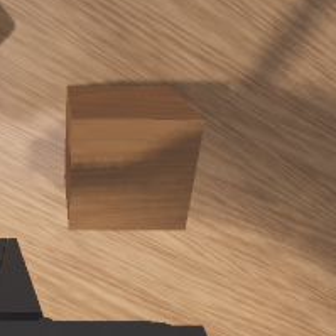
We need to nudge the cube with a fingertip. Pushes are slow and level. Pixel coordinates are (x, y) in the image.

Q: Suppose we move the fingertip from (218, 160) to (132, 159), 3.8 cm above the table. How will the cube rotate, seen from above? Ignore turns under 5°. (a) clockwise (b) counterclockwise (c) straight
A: c

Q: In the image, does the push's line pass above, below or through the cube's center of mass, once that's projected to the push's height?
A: Through it

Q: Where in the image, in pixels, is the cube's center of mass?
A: (122, 153)

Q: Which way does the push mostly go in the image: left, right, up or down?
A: left
